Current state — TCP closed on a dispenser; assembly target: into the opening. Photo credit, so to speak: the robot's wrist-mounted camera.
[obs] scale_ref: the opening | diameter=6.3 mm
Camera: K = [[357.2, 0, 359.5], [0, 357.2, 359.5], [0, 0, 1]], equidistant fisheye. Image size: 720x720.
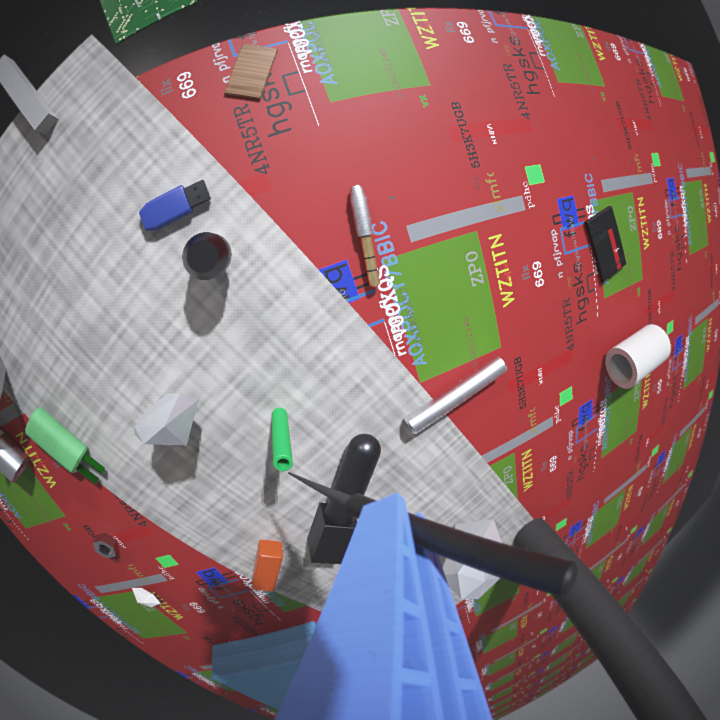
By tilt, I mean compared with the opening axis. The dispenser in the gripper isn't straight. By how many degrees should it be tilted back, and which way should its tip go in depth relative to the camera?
19°, tip toward the camera

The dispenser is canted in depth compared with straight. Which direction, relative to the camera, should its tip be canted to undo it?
Toward the camera

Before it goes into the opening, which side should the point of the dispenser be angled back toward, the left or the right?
It should be angled back toward the right.

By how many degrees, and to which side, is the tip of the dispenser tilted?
25° to the left

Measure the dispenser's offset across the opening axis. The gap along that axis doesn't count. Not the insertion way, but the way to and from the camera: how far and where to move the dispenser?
1 mm farther from the camera

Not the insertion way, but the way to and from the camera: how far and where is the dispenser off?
1 mm too close to the camera

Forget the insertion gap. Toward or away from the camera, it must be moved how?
Away from the camera

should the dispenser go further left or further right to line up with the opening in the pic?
further left

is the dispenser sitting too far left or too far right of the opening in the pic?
too far right
